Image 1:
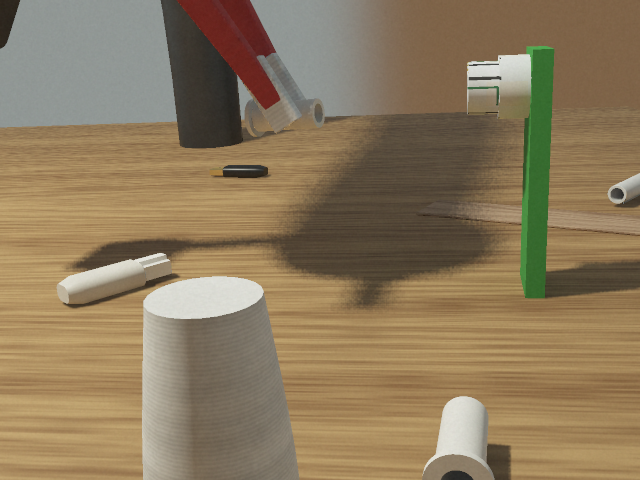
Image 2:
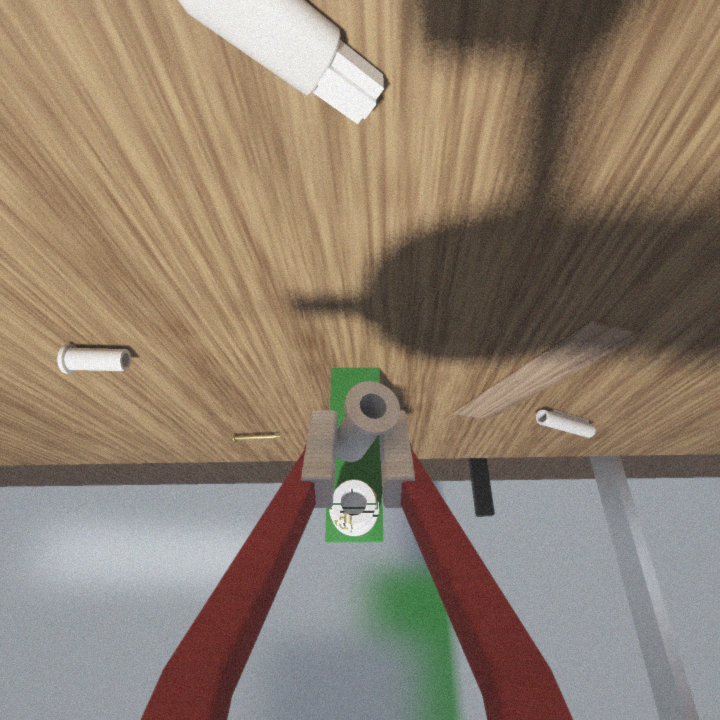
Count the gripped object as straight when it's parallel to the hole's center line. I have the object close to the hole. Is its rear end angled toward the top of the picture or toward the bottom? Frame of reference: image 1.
Bottom
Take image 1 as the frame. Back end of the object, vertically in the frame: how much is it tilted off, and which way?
3°, down
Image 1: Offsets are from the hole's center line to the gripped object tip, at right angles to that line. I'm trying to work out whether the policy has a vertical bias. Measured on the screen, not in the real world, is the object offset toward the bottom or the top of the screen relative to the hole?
Bottom
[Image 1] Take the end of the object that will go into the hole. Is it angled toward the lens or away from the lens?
Toward the lens
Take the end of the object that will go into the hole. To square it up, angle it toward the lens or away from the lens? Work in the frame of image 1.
Away from the lens
